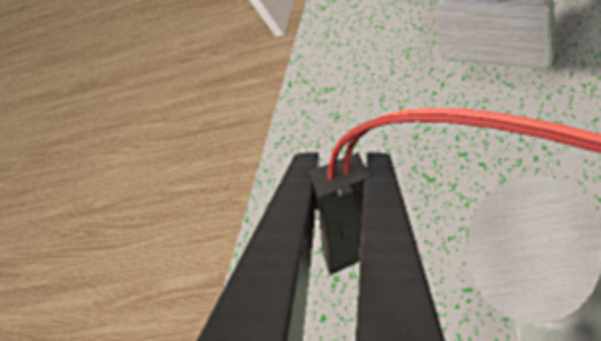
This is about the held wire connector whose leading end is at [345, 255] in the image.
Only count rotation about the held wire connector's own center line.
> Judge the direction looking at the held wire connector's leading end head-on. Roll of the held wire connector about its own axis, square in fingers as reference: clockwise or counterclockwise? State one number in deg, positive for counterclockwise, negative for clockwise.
-24

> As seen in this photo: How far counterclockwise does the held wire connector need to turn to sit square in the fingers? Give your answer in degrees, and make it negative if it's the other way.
-24
